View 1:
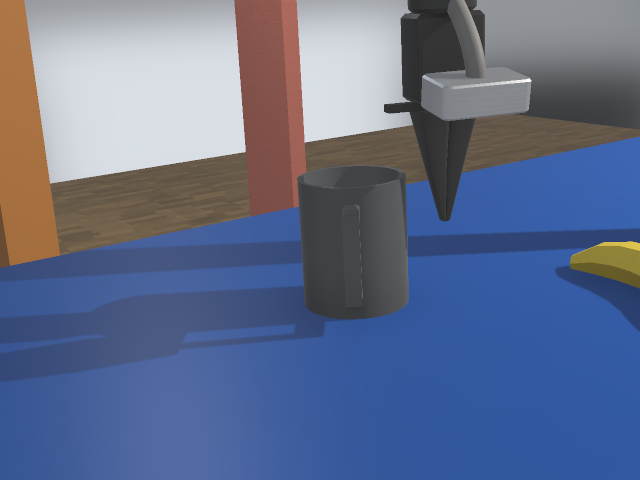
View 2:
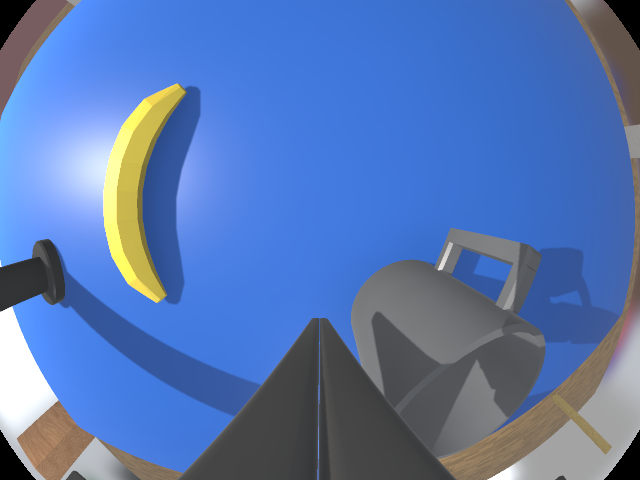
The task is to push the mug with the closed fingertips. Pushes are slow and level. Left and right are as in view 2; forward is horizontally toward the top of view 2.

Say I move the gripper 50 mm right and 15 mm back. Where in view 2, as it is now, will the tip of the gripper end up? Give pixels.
(423, 344)

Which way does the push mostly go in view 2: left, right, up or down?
right

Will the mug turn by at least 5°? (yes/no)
no

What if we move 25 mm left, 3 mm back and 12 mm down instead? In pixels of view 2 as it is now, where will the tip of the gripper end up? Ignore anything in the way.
(267, 314)

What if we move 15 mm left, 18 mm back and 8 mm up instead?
(284, 365)
